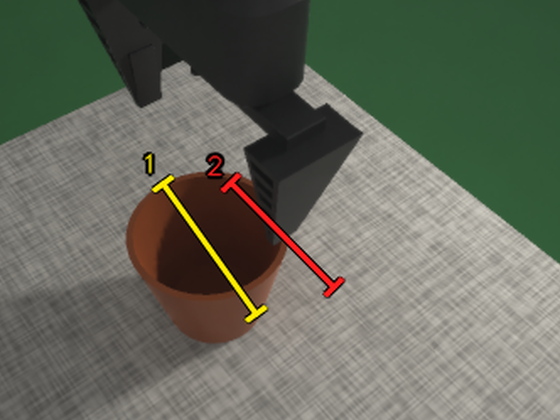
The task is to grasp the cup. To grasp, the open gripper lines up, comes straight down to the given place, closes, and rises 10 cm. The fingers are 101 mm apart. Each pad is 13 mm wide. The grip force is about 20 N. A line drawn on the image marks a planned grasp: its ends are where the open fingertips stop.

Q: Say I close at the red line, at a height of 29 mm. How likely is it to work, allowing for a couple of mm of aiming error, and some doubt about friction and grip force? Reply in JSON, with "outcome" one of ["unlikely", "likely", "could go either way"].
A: {"outcome": "unlikely"}
